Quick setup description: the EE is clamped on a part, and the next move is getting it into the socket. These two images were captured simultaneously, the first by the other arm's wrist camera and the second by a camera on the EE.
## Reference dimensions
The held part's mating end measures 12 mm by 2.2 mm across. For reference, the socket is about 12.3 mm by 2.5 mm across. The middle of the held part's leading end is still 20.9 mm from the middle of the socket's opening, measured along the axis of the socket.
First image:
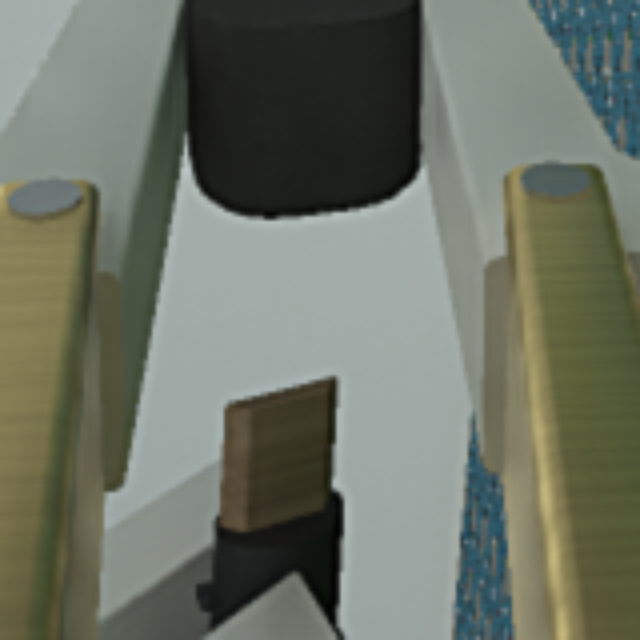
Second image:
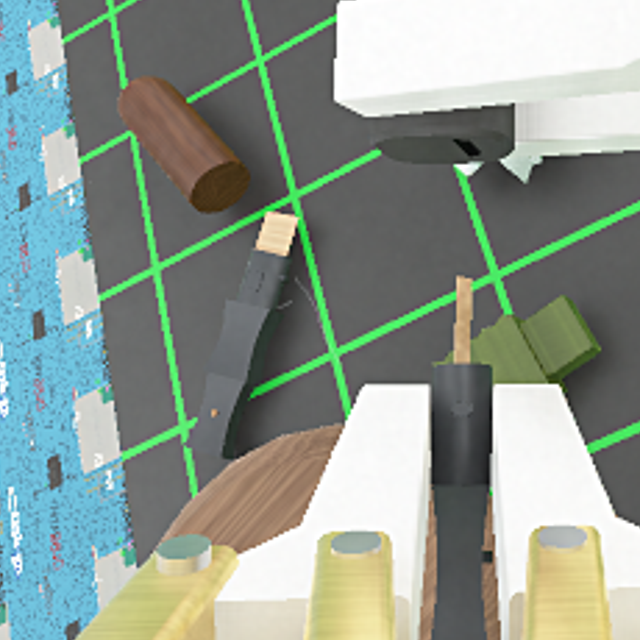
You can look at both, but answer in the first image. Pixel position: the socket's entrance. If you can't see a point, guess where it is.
(300, 188)
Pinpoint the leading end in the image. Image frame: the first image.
(286, 394)
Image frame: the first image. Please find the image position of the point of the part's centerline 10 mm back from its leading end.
(281, 492)
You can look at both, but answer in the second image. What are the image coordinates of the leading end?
(463, 282)
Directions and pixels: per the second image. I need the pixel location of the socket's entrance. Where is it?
(468, 147)
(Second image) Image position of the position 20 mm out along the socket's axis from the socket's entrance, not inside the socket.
(467, 277)
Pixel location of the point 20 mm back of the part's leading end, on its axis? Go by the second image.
(461, 421)
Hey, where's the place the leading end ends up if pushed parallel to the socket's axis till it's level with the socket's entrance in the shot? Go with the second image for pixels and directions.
(465, 145)
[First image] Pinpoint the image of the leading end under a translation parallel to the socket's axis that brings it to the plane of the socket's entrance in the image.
(284, 189)
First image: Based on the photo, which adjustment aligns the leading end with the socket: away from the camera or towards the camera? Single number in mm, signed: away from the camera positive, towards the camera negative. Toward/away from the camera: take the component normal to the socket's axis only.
0.0
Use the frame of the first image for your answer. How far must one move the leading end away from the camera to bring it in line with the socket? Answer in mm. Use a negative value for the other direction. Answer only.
0.0
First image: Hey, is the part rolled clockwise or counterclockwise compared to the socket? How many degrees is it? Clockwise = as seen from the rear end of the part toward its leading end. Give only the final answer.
13° clockwise
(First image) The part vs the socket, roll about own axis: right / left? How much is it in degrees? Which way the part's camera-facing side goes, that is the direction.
13° right
